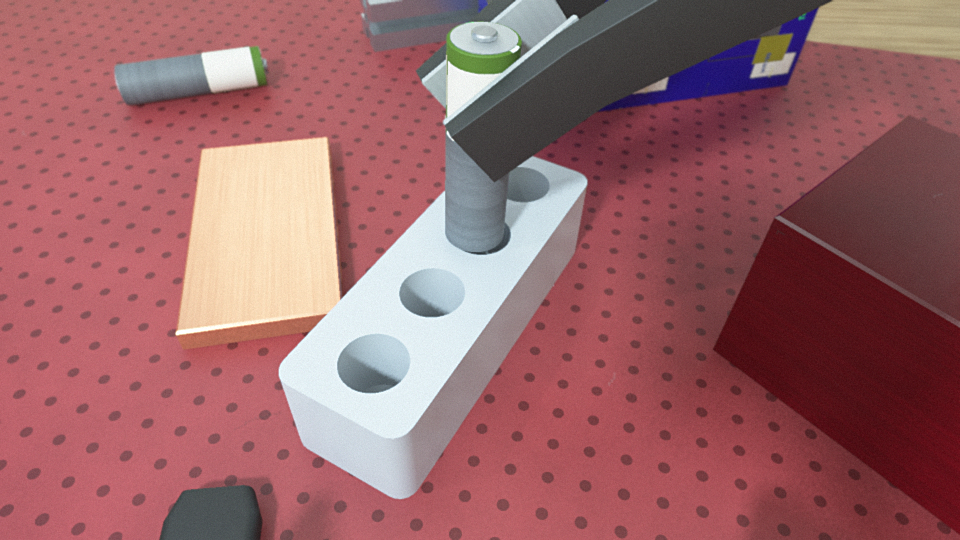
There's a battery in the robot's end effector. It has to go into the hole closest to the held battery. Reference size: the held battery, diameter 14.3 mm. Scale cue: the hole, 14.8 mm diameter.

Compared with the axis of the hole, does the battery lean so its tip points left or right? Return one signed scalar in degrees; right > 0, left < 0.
-1

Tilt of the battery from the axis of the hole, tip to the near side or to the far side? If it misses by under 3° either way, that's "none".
none

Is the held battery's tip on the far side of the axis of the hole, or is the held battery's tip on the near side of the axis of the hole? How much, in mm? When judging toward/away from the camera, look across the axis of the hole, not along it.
Near side, 0.5 mm
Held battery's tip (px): [474, 232]
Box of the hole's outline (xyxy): [450, 213, 510, 254]
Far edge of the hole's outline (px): [481, 213]
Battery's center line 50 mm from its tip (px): [484, 37]

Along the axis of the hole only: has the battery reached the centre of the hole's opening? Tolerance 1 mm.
Yes
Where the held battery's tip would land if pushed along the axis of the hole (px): [474, 234]
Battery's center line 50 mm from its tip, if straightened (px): [479, 38]
